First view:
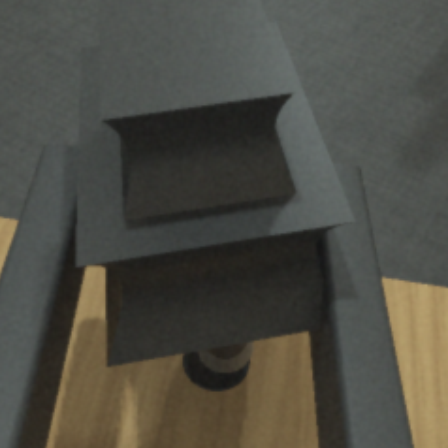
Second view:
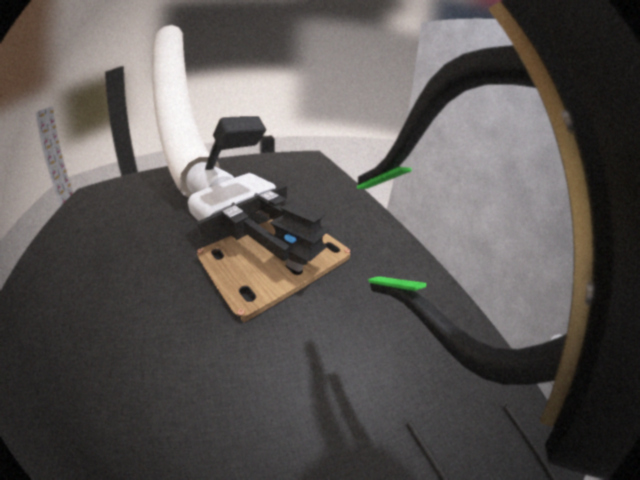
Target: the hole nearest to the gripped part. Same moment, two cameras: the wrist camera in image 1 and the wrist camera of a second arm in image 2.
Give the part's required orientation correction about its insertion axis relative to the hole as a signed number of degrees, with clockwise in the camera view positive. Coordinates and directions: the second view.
17°
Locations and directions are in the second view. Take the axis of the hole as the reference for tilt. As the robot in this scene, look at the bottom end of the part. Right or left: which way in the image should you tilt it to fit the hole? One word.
right
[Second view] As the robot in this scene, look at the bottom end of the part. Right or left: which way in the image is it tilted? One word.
left
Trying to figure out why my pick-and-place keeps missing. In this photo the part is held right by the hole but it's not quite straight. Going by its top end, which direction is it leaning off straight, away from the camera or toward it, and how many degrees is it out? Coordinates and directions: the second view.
Away from the camera, 6°
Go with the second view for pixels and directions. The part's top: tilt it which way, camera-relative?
Toward the camera.
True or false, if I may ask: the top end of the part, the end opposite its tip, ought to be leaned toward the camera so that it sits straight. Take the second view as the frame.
True
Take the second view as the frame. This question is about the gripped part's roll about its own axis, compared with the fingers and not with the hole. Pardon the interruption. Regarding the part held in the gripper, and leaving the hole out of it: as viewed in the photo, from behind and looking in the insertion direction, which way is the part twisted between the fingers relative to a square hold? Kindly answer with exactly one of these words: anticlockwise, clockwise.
anticlockwise
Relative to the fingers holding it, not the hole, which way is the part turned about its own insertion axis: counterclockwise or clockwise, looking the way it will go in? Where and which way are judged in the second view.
Counterclockwise
